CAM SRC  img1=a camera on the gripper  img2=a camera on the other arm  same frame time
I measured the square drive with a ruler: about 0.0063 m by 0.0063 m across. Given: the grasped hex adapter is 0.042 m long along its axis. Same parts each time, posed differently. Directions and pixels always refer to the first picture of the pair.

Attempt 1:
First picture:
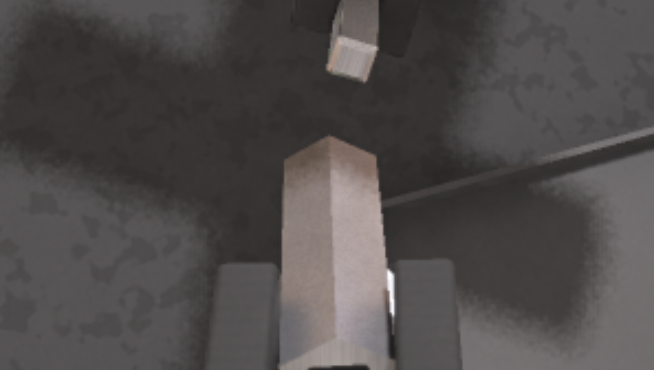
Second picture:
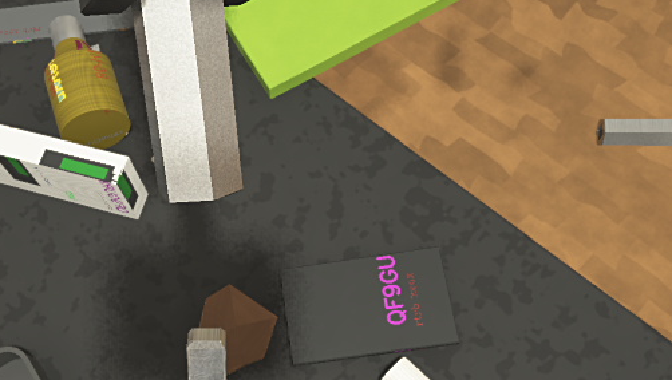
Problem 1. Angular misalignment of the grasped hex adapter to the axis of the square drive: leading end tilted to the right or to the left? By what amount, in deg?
Left, 4°
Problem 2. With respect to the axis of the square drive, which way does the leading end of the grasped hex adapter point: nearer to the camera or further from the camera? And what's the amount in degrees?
Nearer, 4°
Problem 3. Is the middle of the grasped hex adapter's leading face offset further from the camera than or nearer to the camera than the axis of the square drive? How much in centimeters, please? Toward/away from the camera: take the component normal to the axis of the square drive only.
Further, 0.85 cm
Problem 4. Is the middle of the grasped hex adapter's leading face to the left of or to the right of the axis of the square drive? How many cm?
Left, 0.13 cm
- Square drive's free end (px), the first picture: (351, 62)
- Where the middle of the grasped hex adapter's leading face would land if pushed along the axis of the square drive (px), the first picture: (338, 112)
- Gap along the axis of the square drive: 2.20 cm

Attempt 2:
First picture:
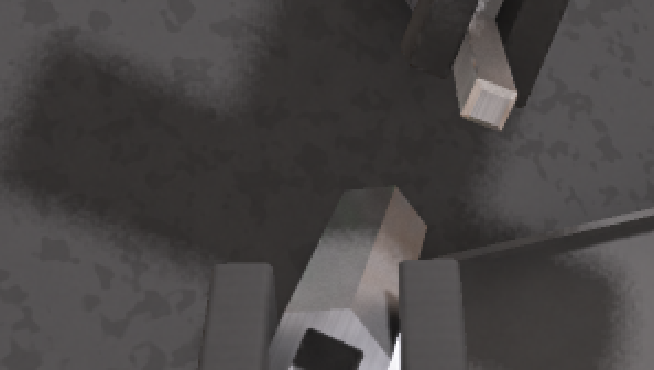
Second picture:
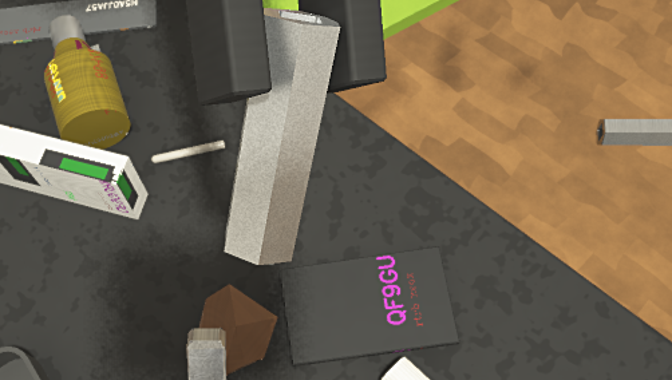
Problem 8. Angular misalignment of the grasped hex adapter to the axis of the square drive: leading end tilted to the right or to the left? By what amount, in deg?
Right, 7°
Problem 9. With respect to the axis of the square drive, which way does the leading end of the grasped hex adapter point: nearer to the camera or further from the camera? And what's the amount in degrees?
Further, 8°
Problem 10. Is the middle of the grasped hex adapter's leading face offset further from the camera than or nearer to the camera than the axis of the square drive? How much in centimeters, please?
Further, 1.37 cm
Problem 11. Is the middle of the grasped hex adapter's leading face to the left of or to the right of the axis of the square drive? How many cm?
Left, 1.76 cm
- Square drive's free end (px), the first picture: (489, 107)
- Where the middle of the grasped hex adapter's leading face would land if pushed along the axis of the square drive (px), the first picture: (376, 207)
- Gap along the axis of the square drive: 0.71 cm

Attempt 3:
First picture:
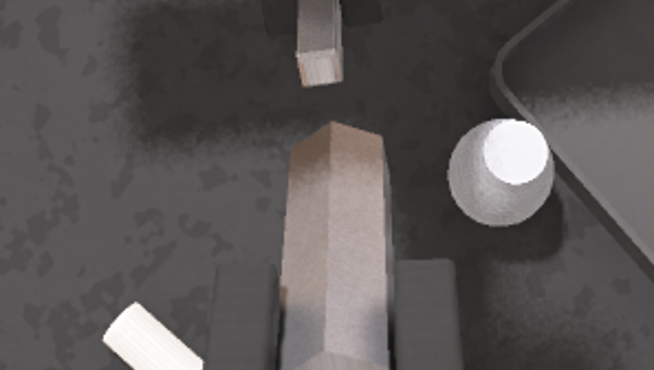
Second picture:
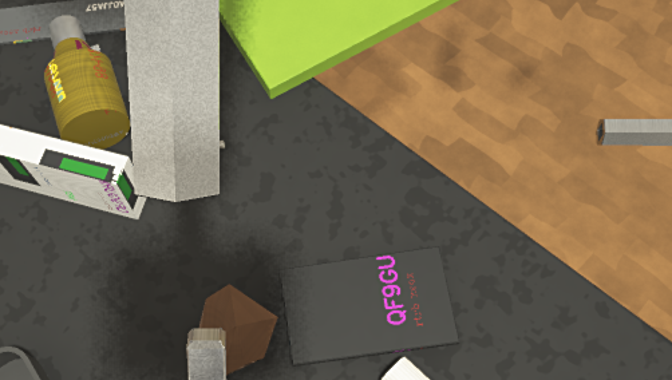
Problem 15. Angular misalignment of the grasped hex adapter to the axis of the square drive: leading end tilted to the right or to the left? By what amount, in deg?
Right, 1°
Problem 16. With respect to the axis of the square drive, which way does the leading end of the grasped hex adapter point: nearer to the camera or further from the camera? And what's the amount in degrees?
0°
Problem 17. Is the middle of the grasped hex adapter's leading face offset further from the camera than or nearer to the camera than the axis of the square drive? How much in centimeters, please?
Nearer, 0.22 cm
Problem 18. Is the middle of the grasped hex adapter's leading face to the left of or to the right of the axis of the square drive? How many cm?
Right, 0.30 cm
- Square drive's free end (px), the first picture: (319, 71)
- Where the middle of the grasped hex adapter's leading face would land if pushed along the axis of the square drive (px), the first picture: (339, 59)
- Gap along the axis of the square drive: 2.60 cm

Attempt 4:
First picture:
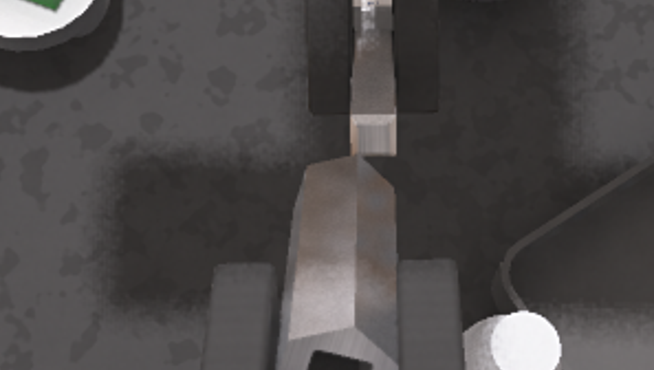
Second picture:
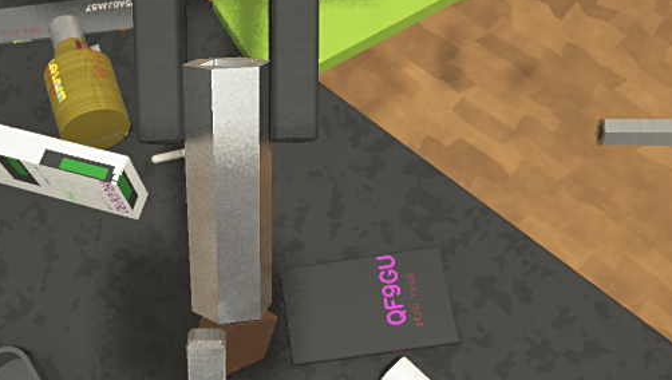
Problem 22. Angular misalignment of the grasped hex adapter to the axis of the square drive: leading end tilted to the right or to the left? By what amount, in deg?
0°
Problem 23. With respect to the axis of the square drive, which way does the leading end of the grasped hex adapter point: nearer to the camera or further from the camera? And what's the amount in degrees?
Nearer, 1°
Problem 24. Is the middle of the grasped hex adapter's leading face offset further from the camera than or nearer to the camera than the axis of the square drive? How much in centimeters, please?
Further, 0.89 cm
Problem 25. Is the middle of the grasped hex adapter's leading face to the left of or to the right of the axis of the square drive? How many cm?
Left, 0.38 cm
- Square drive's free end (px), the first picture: (373, 138)
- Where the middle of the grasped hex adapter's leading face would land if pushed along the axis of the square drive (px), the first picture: (343, 196)
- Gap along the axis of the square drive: 0.06 cm
